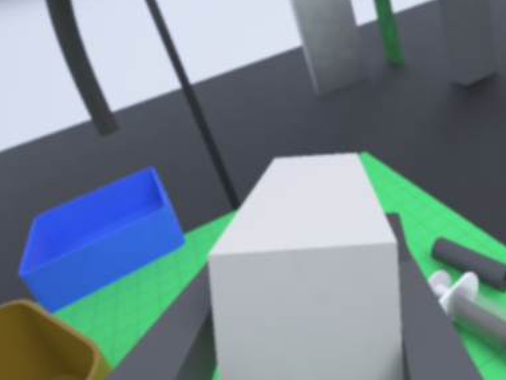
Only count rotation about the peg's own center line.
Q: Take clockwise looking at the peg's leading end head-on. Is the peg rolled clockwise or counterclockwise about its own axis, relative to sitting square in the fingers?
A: Clockwise
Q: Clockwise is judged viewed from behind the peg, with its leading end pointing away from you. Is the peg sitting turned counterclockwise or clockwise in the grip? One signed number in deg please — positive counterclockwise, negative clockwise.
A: 2.4
